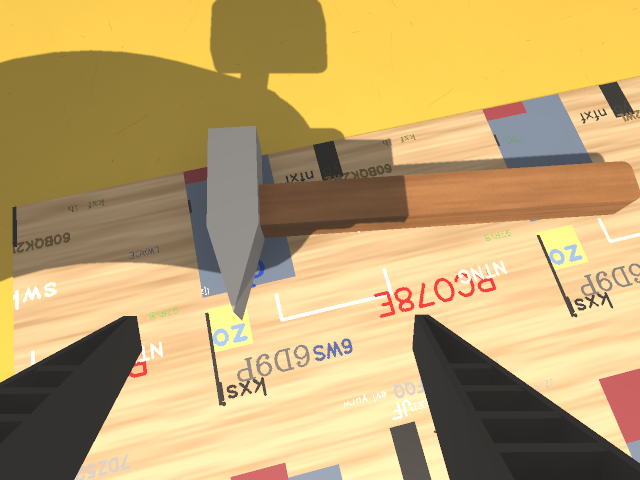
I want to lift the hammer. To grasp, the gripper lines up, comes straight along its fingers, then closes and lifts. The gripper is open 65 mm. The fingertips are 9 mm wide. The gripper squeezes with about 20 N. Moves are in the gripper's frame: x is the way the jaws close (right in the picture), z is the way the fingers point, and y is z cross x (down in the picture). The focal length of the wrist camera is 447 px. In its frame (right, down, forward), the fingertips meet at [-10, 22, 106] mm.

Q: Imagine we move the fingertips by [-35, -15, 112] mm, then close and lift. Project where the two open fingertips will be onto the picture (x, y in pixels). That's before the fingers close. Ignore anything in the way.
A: [150, 173] and [291, 172]

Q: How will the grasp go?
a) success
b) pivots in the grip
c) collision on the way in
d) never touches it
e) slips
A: d
